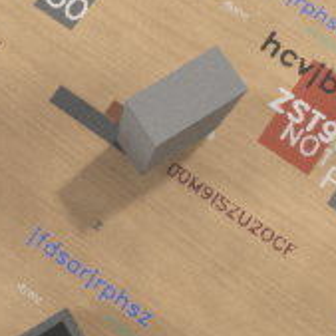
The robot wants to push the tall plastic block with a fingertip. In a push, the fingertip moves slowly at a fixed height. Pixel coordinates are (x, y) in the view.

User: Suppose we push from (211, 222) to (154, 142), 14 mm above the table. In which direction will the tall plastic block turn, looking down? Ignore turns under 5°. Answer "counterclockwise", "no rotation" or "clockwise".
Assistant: clockwise
